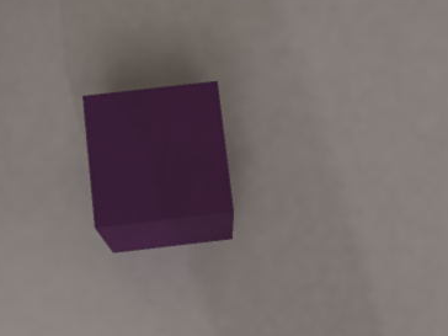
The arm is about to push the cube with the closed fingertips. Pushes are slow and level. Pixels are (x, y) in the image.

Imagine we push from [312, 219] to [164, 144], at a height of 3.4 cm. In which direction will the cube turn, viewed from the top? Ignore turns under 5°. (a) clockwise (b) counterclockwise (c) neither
b
